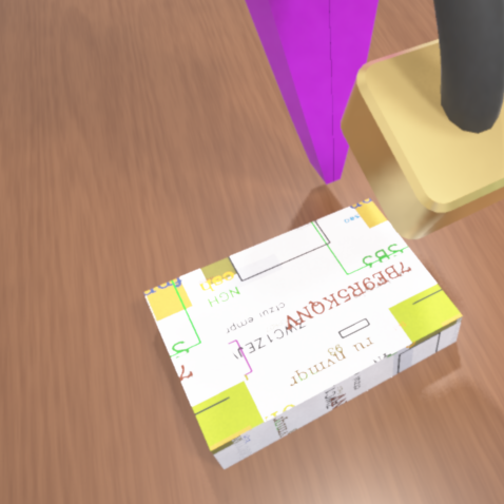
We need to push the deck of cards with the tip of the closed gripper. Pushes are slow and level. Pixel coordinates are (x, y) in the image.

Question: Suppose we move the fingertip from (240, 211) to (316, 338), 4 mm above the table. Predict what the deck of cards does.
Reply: It slides along with almost no turn.
